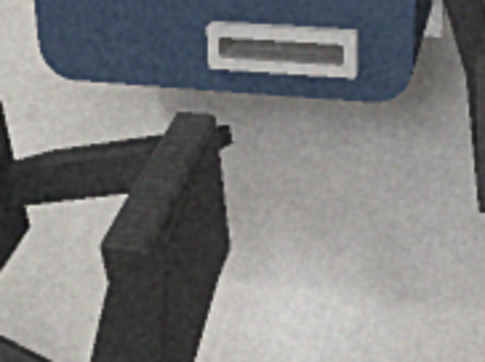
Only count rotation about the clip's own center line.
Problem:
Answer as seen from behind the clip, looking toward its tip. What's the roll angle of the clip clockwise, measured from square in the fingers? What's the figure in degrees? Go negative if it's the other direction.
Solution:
-12
